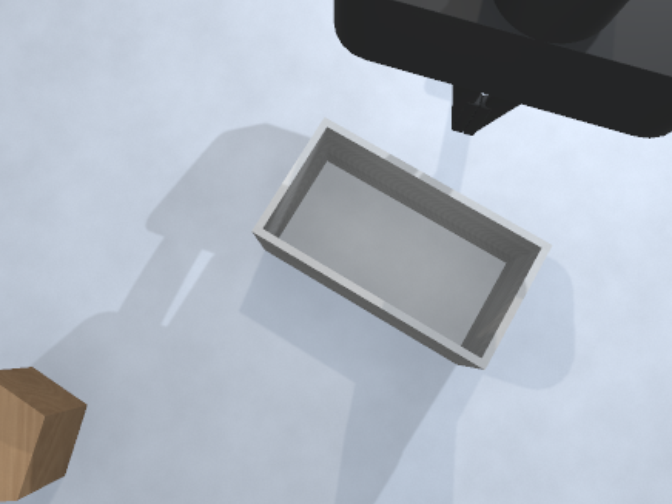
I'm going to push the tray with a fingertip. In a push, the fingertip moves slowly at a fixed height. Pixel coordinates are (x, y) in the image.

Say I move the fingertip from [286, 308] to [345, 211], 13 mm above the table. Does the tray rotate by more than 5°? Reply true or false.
true
